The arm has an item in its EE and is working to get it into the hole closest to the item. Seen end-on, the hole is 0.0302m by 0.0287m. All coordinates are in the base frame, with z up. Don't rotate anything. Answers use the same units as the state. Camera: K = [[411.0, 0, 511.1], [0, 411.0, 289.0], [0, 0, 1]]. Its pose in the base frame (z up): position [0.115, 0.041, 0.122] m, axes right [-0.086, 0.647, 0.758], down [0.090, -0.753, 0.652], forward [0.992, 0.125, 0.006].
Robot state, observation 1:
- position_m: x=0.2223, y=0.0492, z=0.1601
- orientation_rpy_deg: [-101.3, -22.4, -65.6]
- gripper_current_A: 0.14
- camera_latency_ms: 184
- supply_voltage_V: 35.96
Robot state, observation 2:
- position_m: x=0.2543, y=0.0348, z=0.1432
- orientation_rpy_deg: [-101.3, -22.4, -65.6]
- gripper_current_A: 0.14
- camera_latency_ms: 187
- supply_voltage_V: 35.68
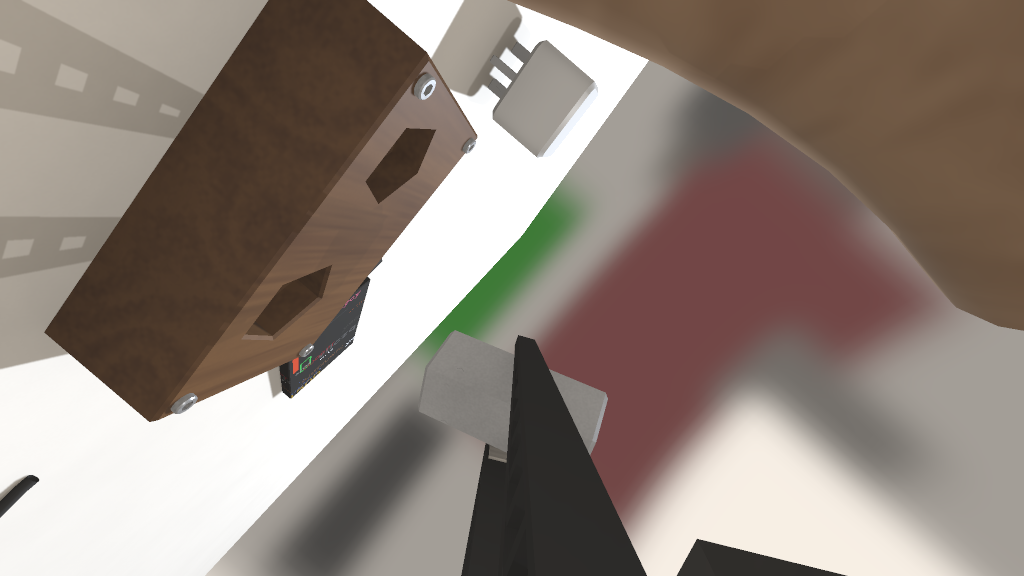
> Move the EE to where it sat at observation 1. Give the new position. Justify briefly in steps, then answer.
Now at x=0.2543, y=0.0348, z=0.1432
Move by x=-0.0320, y=0.0144, z=0.0169
x: 0.2543 - 0.0320 = 0.2223
y: 0.0348 + 0.0144 = 0.0492
z: 0.1432 + 0.0169 = 0.1601
=> x=0.2223, y=0.0492, z=0.1601

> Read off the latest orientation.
[-101.3, -22.4, -65.6]

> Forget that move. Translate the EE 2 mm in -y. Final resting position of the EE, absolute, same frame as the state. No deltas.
x=0.2543, y=0.0328, z=0.1432
